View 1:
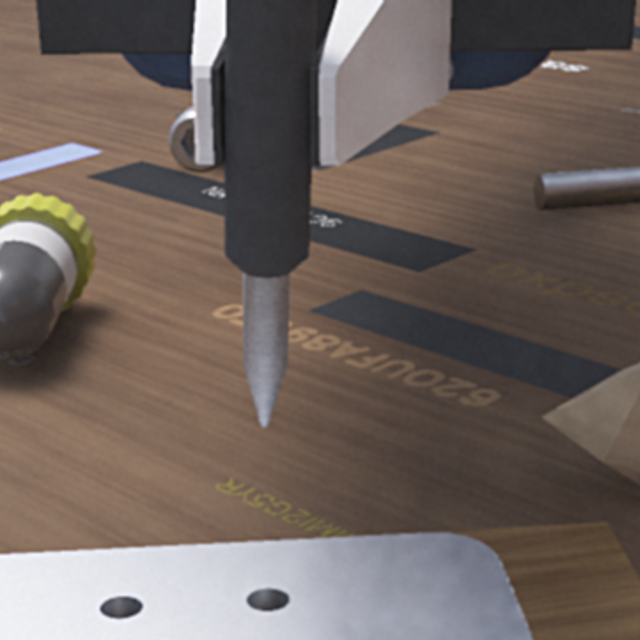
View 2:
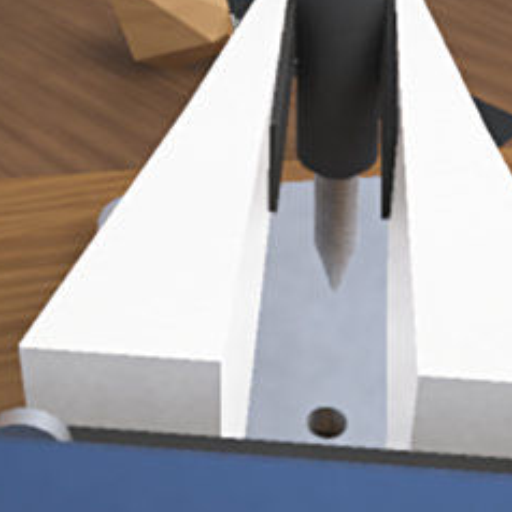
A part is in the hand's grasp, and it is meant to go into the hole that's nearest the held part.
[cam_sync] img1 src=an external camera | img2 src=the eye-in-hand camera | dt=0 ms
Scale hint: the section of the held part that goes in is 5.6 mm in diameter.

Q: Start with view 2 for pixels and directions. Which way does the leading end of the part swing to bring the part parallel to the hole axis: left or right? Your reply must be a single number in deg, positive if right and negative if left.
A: -2.0
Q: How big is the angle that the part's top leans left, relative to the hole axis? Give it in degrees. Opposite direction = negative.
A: 2.0
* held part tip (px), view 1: (264, 425)
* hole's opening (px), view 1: (268, 599)
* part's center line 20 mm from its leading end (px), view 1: (266, 275)
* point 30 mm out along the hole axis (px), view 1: (262, 395)
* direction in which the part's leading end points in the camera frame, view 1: [0.01, 0.89, 0.46]
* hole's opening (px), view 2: (326, 422)
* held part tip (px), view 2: (334, 290)
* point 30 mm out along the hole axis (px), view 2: (337, 266)
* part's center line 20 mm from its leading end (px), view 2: (337, 170)
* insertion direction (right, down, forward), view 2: [-0.02, 0.84, 0.53]
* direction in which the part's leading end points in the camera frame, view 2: [0.01, 0.85, 0.53]
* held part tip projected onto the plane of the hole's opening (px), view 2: (326, 422)
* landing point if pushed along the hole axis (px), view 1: (268, 599)
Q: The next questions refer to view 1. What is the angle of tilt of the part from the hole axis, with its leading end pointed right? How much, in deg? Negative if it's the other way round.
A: -2.0
